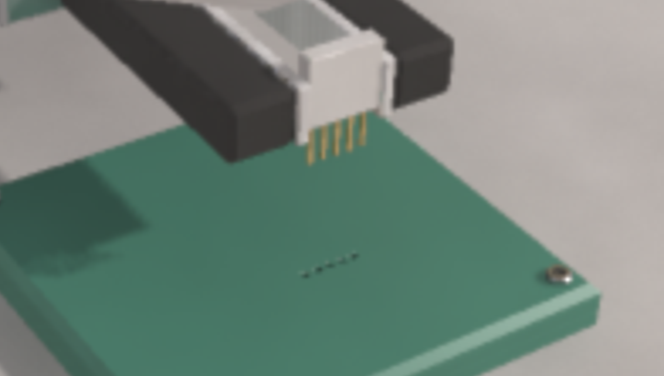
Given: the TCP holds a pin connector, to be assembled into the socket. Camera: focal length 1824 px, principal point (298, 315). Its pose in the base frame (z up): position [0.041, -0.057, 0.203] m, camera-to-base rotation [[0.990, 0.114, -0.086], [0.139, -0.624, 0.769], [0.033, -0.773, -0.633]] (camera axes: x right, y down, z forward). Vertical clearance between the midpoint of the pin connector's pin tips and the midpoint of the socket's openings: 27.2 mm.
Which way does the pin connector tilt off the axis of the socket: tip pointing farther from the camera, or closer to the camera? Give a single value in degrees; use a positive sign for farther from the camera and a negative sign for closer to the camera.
0
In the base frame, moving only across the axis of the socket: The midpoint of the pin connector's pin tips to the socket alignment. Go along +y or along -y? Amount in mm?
+y, 6 mm
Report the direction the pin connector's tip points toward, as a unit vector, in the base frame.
[0.00, 0.00, -1.00]
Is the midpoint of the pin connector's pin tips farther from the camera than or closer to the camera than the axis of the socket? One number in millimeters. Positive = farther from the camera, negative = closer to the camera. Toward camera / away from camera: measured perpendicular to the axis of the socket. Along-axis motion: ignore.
-6
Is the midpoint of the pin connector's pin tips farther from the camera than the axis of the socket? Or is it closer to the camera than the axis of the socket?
closer
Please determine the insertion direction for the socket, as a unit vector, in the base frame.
[0.00, 0.00, -1.00]
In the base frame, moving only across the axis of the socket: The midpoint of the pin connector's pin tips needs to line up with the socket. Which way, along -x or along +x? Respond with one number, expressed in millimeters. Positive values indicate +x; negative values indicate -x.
0
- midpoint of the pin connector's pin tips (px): (335, 153)
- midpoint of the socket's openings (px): (329, 265)
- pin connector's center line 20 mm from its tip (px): (341, 47)
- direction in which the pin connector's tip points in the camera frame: [-0.03, 0.77, 0.63]
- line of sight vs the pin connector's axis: 56°
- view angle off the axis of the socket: 52°
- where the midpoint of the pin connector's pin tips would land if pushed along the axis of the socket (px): (328, 284)
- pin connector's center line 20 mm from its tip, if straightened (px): (341, 47)
